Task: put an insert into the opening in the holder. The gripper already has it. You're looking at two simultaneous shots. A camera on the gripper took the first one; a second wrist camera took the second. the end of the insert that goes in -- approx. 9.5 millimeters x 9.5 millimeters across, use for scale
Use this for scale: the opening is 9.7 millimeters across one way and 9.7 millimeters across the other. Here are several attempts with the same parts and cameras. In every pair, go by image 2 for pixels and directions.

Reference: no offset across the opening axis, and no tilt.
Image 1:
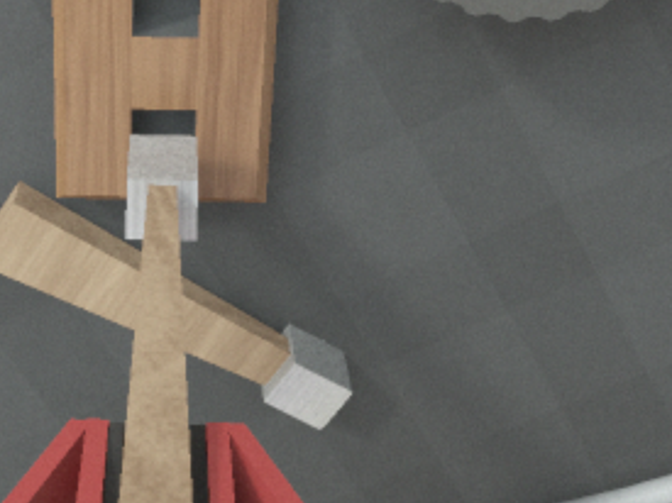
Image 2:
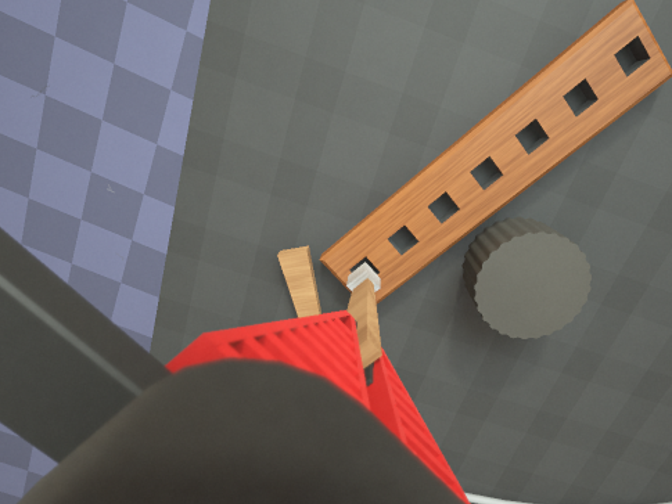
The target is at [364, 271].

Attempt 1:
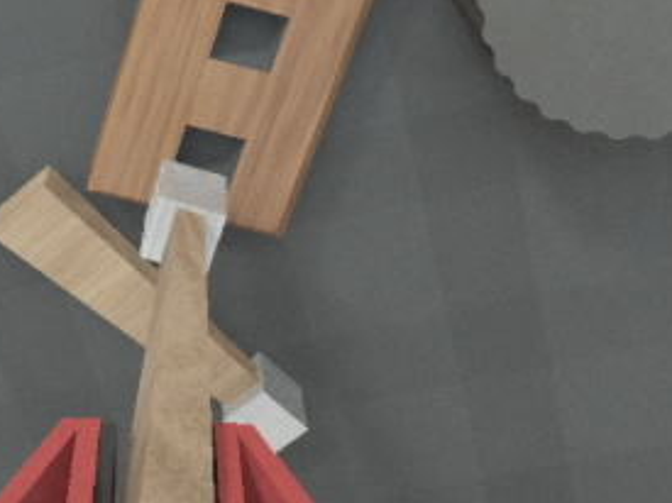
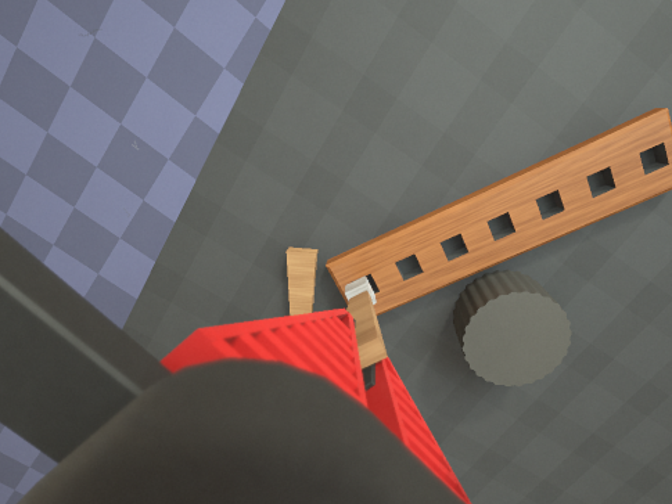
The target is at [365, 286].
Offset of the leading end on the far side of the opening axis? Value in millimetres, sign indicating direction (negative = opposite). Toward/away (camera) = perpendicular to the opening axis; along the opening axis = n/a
-2.7

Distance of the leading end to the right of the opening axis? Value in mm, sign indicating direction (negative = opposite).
-2.2

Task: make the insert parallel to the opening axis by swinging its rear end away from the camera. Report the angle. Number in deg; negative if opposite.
6.6

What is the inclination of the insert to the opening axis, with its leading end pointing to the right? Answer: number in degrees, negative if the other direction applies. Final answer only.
-2.3

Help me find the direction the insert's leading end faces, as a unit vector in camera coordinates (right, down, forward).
[-0.04, -0.25, 0.97]

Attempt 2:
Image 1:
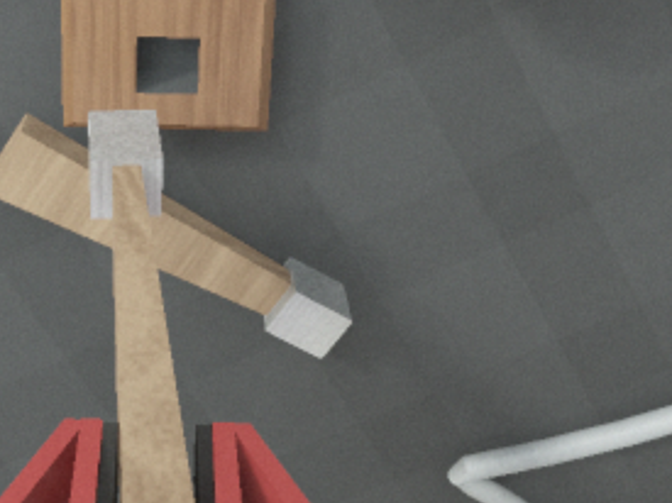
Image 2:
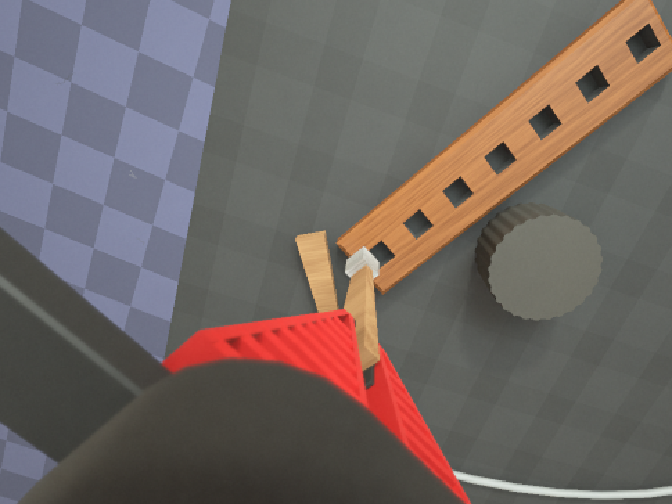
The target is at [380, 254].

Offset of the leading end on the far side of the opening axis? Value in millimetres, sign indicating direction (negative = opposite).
-1.8

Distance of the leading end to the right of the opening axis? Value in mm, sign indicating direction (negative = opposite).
-7.3

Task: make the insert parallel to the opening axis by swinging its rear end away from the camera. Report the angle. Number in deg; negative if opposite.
-7.7

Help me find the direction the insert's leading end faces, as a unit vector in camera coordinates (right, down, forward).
[0.01, -0.47, 0.88]

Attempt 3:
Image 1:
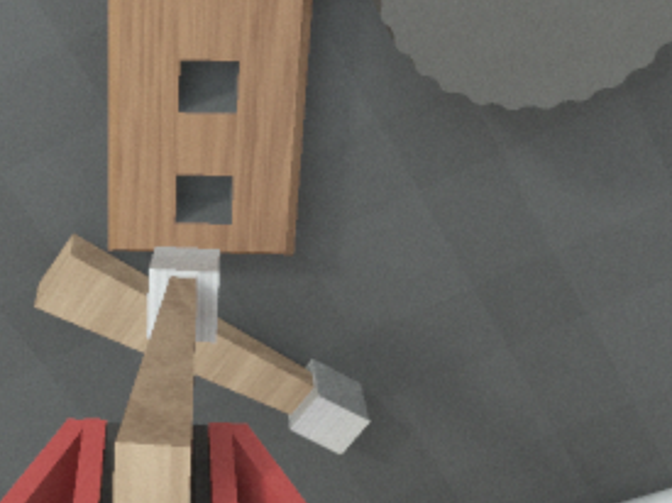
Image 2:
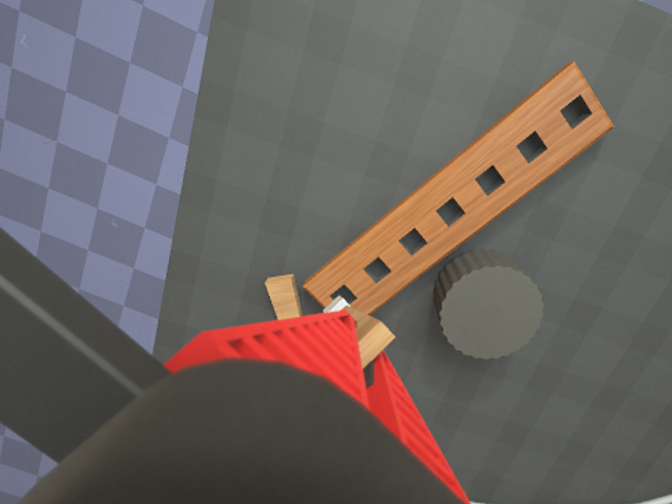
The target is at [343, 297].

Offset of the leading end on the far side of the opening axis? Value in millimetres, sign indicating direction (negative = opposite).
-4.1

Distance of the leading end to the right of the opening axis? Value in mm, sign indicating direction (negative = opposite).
-1.1

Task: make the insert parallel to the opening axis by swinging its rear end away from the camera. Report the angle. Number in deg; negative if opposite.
19.1

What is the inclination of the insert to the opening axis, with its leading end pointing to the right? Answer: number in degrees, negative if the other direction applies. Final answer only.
-9.5

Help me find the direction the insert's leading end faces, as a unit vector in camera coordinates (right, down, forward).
[-0.22, -0.06, 0.97]

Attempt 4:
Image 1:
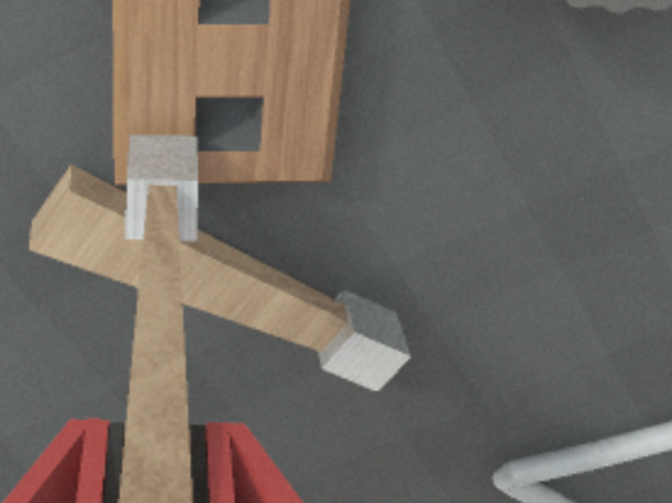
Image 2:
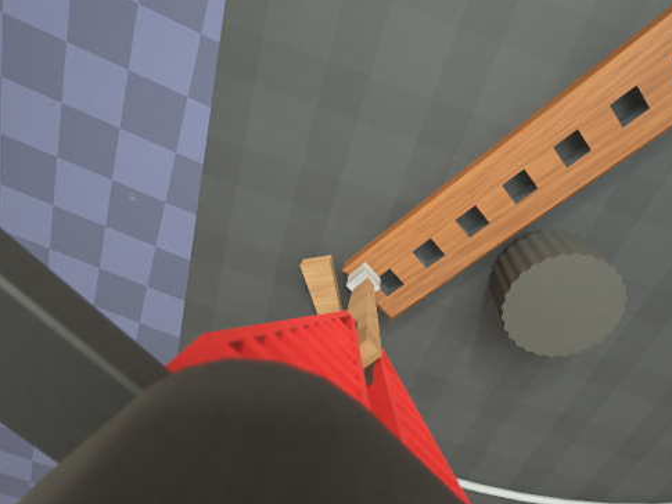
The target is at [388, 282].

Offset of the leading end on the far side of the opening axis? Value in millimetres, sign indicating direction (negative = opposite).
-2.5

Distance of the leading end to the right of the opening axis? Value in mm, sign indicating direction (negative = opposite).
-10.6

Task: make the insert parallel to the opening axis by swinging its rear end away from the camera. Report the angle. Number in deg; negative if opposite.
6.6

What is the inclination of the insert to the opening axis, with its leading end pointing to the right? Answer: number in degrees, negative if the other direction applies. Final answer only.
-2.2

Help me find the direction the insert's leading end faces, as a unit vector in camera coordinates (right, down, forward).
[0.01, -0.35, 0.94]

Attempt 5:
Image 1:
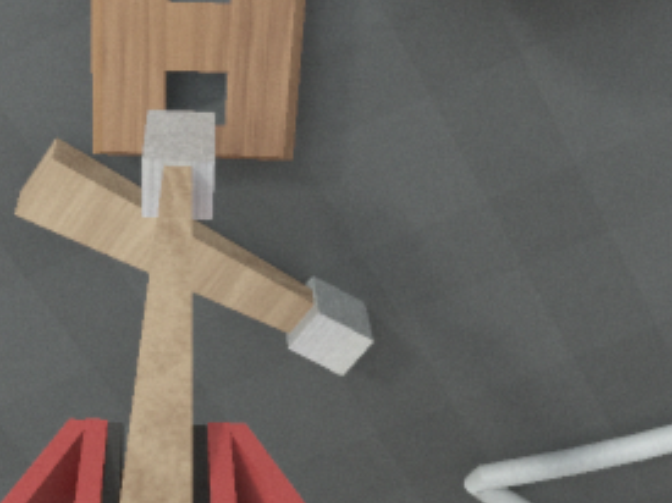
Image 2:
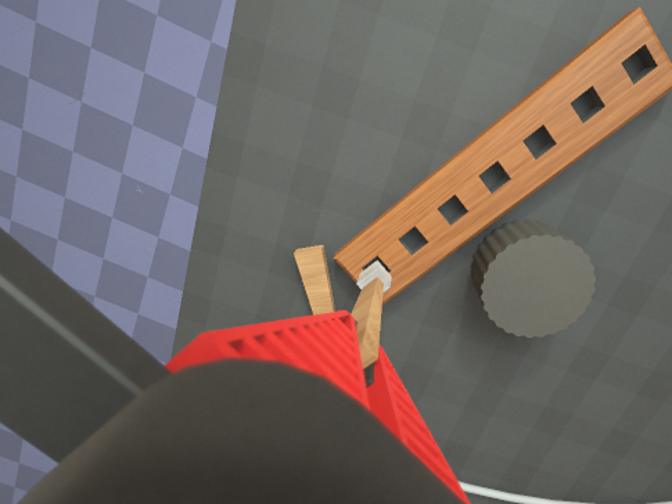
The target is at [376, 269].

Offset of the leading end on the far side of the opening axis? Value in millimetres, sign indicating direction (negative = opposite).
-3.5

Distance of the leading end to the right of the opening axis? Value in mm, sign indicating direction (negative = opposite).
0.2

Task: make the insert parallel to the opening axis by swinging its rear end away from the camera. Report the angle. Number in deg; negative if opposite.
-1.2

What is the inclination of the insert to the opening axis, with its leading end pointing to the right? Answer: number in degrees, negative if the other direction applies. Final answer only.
2.9

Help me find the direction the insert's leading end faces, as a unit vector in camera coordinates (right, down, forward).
[0.10, -0.37, 0.92]
